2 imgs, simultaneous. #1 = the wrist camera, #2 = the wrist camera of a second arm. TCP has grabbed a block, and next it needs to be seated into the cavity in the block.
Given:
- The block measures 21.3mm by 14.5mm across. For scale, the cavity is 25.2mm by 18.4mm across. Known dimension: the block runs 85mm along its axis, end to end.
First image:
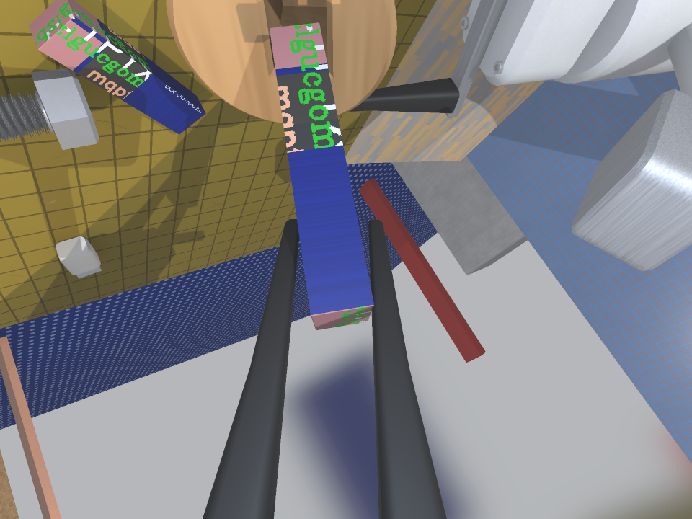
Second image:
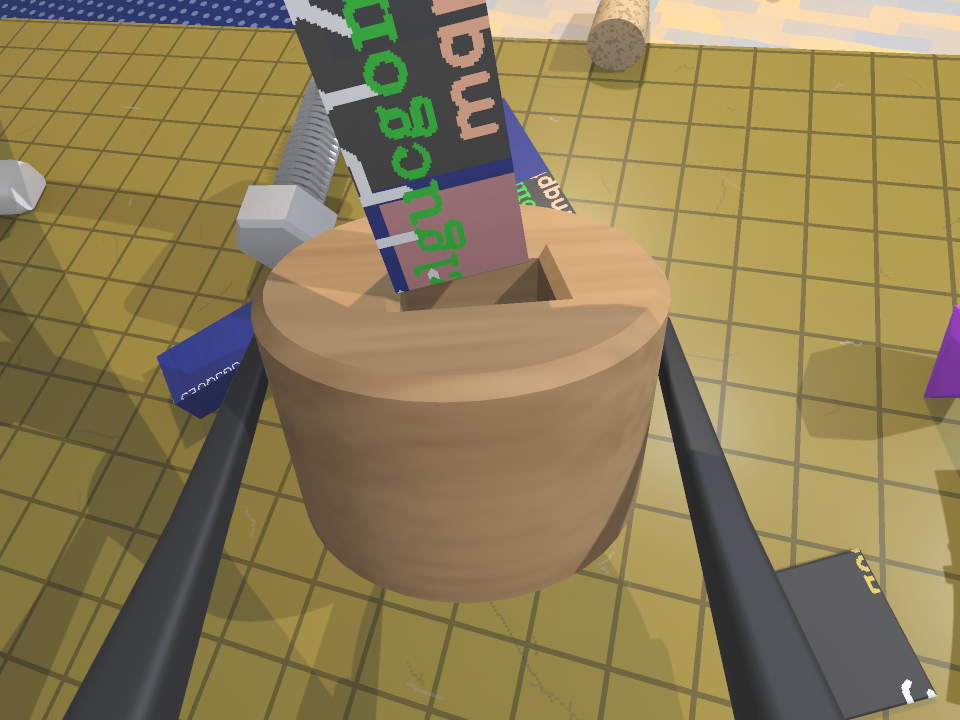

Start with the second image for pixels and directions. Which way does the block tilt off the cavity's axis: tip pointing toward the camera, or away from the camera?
away
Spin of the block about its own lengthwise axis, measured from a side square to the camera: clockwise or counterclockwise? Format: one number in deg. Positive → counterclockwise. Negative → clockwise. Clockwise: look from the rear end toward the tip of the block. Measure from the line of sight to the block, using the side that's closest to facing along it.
-3
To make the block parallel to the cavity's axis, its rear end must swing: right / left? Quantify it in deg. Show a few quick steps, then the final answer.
Tip at x=457, y=253
30 mm back along its center line: x=406, y=61
If it were straight, that would be at x=445, y=47
The difference has a component of 38.4 px left
At about 7.58 px/mm, that's 38.4 / 7.58 = 5.1 mm
Its rear end leans asin(5.1 / 30) = 10° that way, so its tip points right
=> right, 10°
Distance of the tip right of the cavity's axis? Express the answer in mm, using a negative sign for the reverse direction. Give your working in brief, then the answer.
Tip at x=457, y=253, cavity at x=474, y=274
Gap along the axis ≈ 4.2 mm
Pushed straight in, it lands at x=459, y=276
Its miss has a component of 15.3 px left
Scale that way ≈ 5.92 px/mm
Offset = 15.3 / 5.92 = 2.6 mm
=> -2.6
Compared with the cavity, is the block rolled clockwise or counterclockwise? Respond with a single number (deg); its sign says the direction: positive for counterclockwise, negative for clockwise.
1
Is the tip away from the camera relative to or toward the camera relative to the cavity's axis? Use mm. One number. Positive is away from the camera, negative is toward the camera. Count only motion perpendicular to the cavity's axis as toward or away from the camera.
-0.3
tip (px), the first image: x=297, y=53
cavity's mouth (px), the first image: x=297, y=37
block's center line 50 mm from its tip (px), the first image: x=321, y=194
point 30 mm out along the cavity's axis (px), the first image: x=290, y=103
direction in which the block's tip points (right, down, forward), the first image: [-0.17, -0.93, 0.31]
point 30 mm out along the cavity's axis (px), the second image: x=466, y=80
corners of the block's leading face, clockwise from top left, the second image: x=394, y=244, x=513, y=215, x=529, y=262, x=396, y=294
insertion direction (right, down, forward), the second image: [0.03, 0.83, 0.55]
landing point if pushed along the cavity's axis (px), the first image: x=298, y=45
